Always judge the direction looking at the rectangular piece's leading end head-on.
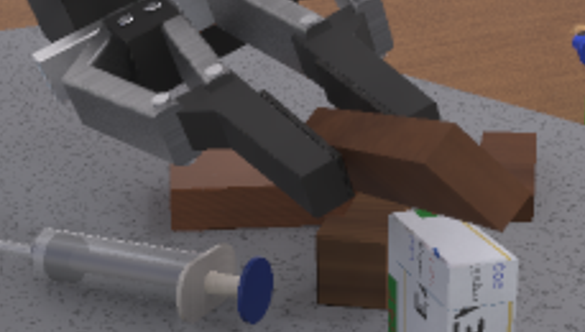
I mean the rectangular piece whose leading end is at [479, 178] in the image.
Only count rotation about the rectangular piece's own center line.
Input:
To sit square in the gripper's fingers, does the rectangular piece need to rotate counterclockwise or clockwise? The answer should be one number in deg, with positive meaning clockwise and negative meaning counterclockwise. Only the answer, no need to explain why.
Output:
24
